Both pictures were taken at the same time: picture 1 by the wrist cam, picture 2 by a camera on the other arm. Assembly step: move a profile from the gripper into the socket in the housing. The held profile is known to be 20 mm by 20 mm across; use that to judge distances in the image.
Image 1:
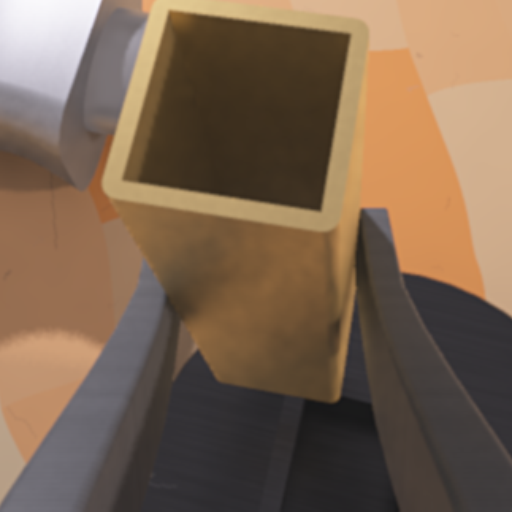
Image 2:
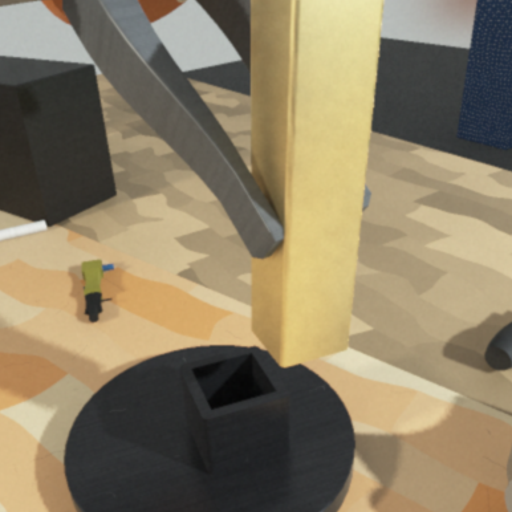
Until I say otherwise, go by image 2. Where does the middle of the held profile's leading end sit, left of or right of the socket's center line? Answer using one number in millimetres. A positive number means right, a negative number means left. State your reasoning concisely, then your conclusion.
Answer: Leading end at [298, 338], socket at [232, 379]
Gap along the axis ≈ 21.1 mm
Pushed straight in, it lands at [297, 397]
Its miss has a component of 64.5 px right
Scale that way ≈ 3.36 px/mm
Offset = 64.5 / 3.36 = 19.2 mm
=> 19.2

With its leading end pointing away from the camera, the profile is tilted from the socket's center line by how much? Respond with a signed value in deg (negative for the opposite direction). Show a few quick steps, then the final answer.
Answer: If it were straight, the profile would be seen about 54° from end-on
It's seen about 55° from end-on
Its tail end leans 55 - 54 = 1° away from the camera, so its leading end points toward the camera
=> -1

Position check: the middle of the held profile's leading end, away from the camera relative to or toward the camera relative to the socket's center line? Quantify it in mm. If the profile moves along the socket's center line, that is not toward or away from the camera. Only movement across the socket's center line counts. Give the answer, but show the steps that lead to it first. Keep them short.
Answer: Leading end at [298, 338], socket at [232, 379]
Gap along the axis ≈ 21.1 mm
Pushed straight in, it lands at [297, 397]
Its miss has a component of 19.0 px toward the camera
Scale that way ≈ 2.21 px/mm
Offset = 19.0 / 2.21 = 8.6 mm
=> toward, 8.6 mm

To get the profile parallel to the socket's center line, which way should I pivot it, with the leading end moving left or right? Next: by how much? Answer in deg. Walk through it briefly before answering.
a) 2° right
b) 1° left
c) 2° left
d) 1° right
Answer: Leading end at [298, 338]
50 mm back along its center line: [307, 157]
If it were straight, that would be at [298, 159]
The difference has a component of 8.8 px right
At about 4.45 px/mm, that's 8.8 / 4.45 = 2.0 mm
Its tail end leans asin(2.0 / 50) = 2° that way, so its leading end points left
=> a

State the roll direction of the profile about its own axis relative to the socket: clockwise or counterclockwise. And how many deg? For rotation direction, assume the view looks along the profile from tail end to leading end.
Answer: counterclockwise, 3°

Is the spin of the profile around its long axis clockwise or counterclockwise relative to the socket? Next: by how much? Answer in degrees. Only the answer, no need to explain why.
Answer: counterclockwise, 3°

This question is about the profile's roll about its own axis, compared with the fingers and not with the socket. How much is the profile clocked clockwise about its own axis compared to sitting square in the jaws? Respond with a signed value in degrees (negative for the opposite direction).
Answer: 11
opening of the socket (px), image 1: [351, 462]
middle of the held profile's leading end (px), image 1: [286, 328]
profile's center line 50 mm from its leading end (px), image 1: [266, 228]
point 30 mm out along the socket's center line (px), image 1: [362, 441]
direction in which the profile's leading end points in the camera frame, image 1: [0.06, 0.49, 0.87]
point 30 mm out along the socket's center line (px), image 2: [226, 296]
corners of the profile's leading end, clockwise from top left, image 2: [249, 328], [312, 312], [349, 349], [281, 368]
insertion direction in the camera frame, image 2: [0.07, 0.84, 0.54]
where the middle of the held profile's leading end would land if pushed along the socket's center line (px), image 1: [287, 354]

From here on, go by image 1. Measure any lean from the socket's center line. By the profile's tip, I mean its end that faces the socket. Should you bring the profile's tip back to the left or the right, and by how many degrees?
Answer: The left, 2°
